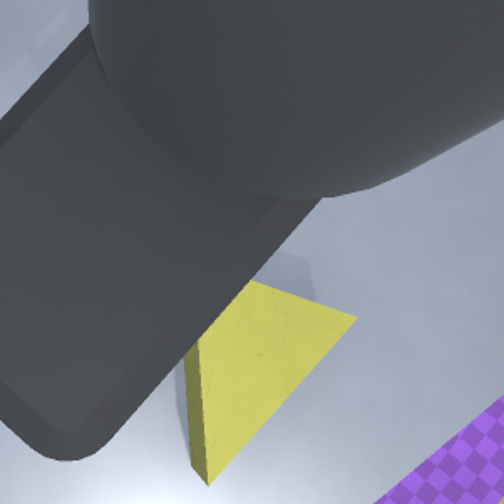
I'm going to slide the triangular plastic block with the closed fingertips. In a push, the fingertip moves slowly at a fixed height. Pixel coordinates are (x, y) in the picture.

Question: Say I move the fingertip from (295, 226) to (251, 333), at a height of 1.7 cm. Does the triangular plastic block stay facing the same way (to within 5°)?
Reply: Yes.
